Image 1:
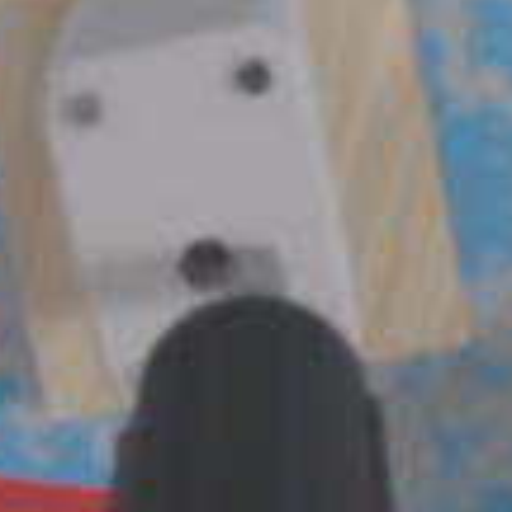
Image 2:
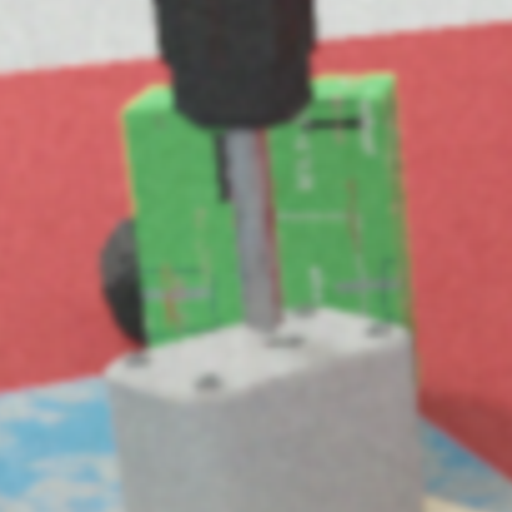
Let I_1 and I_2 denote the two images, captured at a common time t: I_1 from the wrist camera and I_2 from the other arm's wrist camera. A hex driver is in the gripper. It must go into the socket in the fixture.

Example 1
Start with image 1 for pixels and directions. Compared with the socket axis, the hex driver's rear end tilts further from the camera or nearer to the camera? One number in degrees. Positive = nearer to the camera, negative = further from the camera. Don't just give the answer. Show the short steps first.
If it were straight, the hex driver would be seen about 20° from end-on
It's seen about 21° from end-on
Its rear end leans 21 - 20 = 1° further from the camera, so its tip points nearer to the camera
=> -1
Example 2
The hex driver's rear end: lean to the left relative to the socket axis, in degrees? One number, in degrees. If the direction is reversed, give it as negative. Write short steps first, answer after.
Tip at (256, 268)
50 mm back along its center line: (250, 467)
If it were straight, that would be at (261, 465)
The difference has a component of 11.0 px to the left
At about 11.35 px/mm, that's 11.0 / 11.35 = 1.0 mm
Its rear end leans asin(1.0 / 50) = 1° that way, so its tip points to the right
=> +1
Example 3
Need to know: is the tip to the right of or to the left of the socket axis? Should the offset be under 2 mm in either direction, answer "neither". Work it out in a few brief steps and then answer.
Tip at (256, 268), socket at (206, 267)
Gap along the axis ≈ 1.5 mm
Pushed straight in, it lands at (256, 263)
Its miss has a component of 49.6 px to the right
Scale that way ≈ 8.93 px/mm
Offset = 49.6 / 8.93 = 5.6 mm
=> Right
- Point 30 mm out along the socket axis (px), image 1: (202, 373)
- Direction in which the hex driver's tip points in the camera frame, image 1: [0.00, -0.26, 0.97]
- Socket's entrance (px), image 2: (283, 341)
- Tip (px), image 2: (265, 326)
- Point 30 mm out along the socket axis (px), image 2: (264, 154)
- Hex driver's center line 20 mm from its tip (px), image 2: (253, 204)
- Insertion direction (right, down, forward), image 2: [0.06, 0.93, 0.36]
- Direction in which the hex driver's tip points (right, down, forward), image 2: [0.05, 0.93, 0.37]
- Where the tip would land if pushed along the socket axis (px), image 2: (266, 334)
